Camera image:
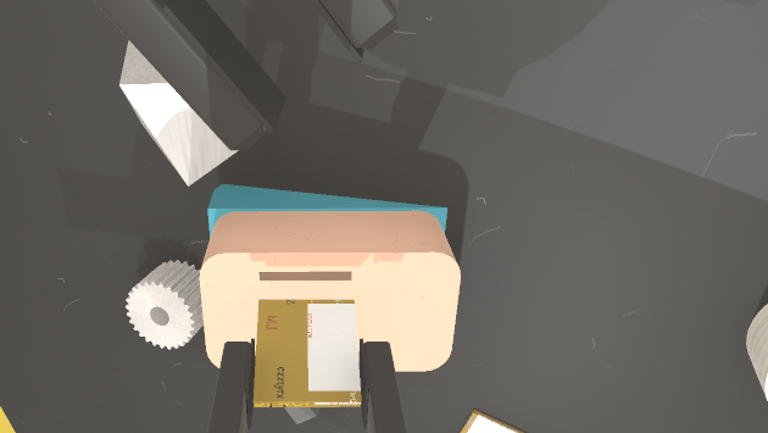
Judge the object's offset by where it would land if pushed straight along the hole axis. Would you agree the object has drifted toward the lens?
No

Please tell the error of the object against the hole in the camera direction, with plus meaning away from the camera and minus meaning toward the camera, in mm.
+1.8 mm

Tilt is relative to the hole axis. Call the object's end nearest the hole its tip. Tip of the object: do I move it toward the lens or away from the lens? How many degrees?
Away from the lens, 17.5°
